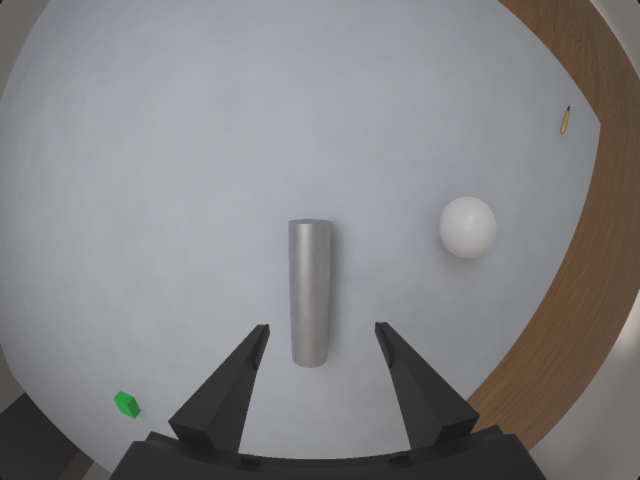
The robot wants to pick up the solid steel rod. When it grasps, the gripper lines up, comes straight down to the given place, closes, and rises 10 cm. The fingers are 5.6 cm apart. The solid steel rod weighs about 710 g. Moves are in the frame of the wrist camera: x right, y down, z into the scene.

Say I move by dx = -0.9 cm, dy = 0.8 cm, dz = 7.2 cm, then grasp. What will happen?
It's held firmly, and lifts cleanly.

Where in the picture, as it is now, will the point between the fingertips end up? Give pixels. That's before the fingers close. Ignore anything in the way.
[310, 307]

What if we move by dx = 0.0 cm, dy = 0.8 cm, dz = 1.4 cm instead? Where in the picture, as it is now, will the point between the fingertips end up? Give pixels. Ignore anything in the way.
[322, 332]

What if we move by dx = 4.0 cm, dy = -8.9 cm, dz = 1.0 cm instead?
[392, 167]
